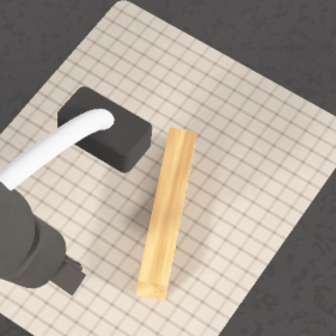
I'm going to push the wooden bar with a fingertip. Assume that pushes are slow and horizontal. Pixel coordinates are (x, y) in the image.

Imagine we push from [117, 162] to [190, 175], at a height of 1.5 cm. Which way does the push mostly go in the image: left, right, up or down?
right

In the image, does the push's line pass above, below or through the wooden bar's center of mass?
Above it

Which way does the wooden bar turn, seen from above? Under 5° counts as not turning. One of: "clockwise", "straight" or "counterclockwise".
clockwise
